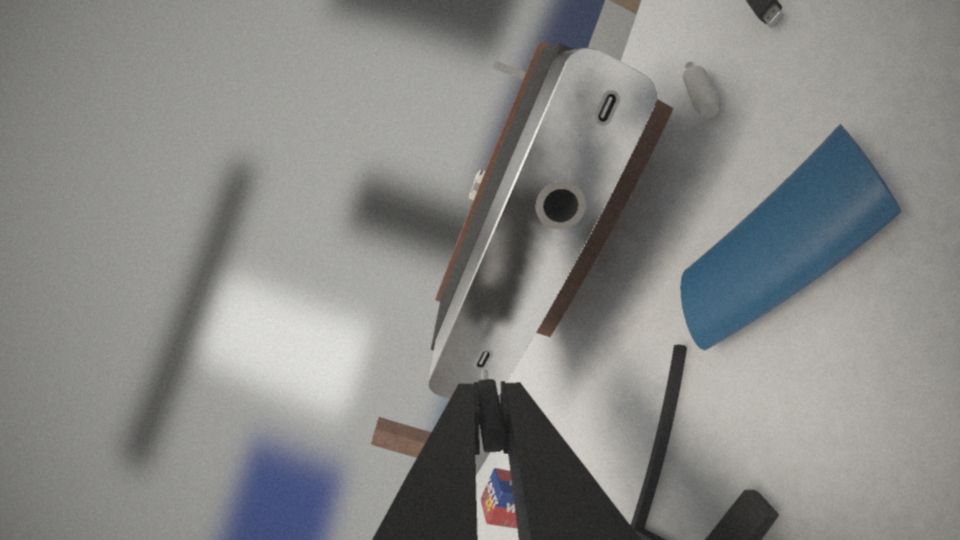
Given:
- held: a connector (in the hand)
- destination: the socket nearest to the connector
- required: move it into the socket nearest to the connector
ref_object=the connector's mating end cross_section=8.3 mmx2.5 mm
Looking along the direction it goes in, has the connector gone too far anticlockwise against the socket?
Yes
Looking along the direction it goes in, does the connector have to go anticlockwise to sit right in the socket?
No
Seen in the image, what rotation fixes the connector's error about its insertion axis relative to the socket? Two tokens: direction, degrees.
clockwise 21.1
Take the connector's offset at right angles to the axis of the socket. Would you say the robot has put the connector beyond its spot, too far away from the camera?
No
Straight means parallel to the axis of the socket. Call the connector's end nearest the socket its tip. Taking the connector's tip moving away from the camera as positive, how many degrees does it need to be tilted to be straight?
-5.8°
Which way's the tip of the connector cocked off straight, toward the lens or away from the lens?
Away
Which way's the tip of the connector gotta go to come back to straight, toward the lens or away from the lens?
Toward
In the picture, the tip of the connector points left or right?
left
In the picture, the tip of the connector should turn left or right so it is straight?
right
